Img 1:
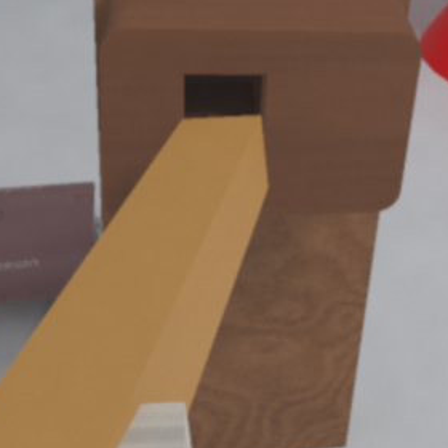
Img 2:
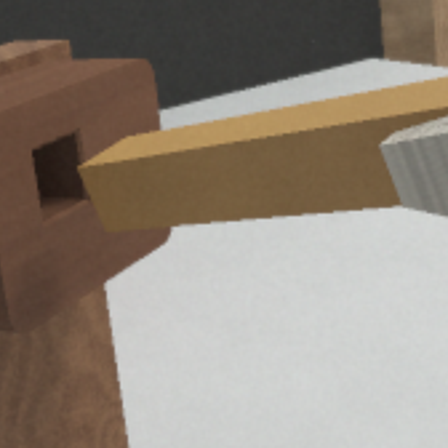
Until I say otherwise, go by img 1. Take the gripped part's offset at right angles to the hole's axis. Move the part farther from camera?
No
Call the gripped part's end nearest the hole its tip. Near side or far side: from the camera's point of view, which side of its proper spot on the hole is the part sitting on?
Far side
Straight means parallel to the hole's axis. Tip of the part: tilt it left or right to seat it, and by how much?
Left by 13°
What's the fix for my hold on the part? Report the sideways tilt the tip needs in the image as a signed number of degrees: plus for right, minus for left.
-13°
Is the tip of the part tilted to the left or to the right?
The tip is tilted to the right.
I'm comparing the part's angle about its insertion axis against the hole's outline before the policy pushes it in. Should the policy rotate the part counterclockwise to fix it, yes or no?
No.
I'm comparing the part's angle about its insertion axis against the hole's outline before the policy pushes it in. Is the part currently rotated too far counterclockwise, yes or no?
Yes.
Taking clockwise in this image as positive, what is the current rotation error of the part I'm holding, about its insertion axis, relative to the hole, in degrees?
-9°
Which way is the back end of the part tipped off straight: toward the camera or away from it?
The back end is tipped toward the camera.
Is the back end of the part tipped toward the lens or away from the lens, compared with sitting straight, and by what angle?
Toward the lens, 14°
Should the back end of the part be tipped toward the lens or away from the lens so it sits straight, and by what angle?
Away from the lens, 14°
